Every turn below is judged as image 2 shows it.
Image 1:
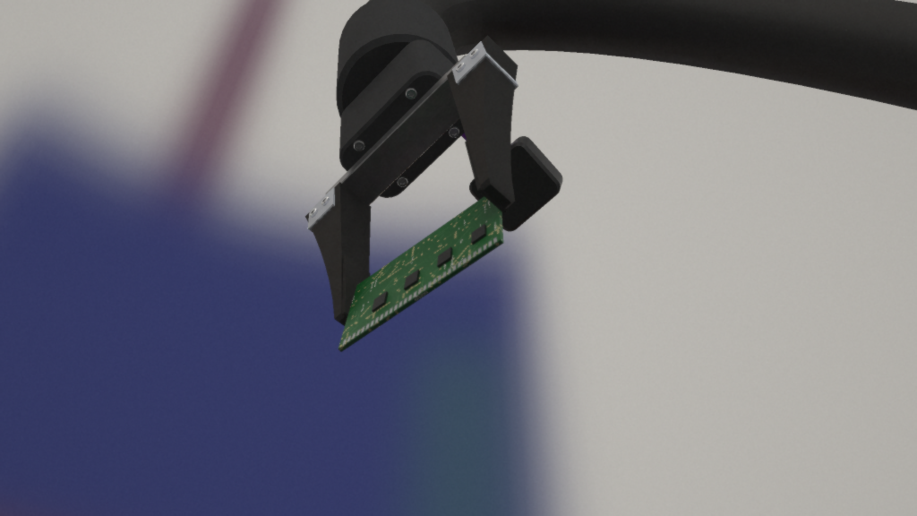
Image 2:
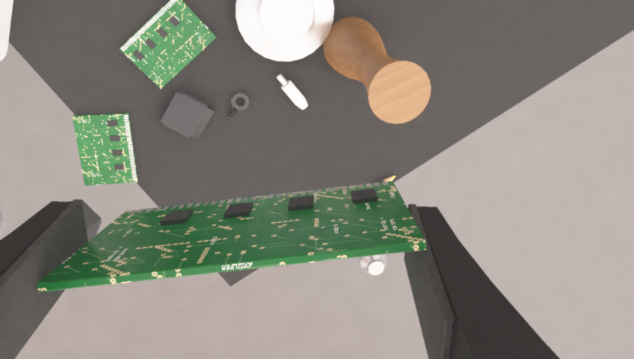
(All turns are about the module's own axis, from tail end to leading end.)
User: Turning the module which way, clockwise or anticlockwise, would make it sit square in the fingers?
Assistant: clockwise
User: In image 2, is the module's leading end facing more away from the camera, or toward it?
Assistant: away
